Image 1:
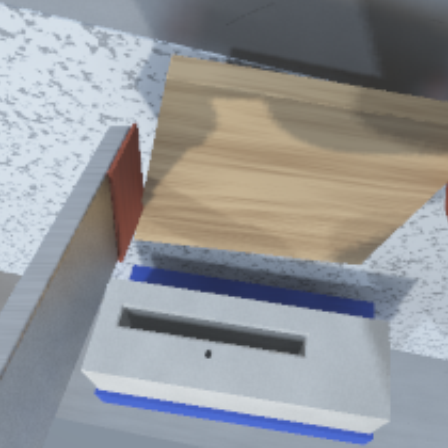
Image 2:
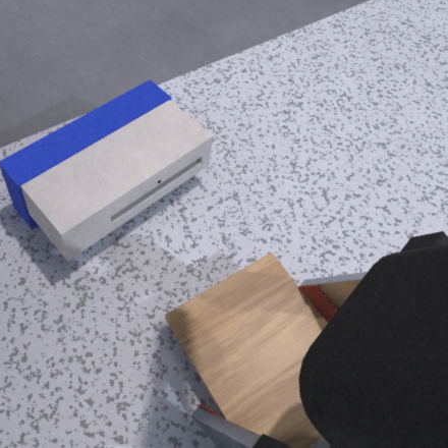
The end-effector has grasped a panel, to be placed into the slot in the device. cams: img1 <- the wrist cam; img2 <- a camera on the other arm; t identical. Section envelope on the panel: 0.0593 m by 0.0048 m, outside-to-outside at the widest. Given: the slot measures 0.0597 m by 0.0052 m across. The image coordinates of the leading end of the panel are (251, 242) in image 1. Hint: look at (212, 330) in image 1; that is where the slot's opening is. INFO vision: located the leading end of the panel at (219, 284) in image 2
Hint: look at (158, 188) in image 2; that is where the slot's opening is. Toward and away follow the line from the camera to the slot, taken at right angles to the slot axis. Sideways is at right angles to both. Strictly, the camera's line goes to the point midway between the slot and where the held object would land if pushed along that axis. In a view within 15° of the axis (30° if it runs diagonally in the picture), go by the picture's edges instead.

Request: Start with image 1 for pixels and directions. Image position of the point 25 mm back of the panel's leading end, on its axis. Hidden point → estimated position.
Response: (274, 205)

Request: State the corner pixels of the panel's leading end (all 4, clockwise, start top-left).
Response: (138, 219), (358, 245), (359, 265), (133, 239)

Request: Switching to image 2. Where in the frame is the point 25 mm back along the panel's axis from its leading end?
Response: (251, 330)

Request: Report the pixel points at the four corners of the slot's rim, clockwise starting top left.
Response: (111, 217), (201, 157), (200, 163), (112, 223)

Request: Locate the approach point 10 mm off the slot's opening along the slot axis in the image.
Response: (171, 201)

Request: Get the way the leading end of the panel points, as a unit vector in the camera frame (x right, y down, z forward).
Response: [-0.50, -0.70, 0.51]

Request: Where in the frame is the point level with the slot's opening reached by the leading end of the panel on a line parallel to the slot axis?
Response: (144, 208)

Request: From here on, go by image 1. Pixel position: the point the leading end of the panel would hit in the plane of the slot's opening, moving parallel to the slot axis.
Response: (246, 301)

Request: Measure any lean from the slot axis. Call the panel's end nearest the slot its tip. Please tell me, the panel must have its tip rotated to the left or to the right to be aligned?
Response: To the right.

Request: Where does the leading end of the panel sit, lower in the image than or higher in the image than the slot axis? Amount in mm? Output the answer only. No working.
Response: Higher, 8 mm

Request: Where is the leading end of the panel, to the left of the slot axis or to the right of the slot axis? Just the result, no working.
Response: Right

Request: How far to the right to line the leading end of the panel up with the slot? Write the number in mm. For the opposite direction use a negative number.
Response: -10

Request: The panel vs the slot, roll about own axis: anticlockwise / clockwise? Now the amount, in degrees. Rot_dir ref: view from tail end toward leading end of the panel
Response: Anticlockwise, 5°
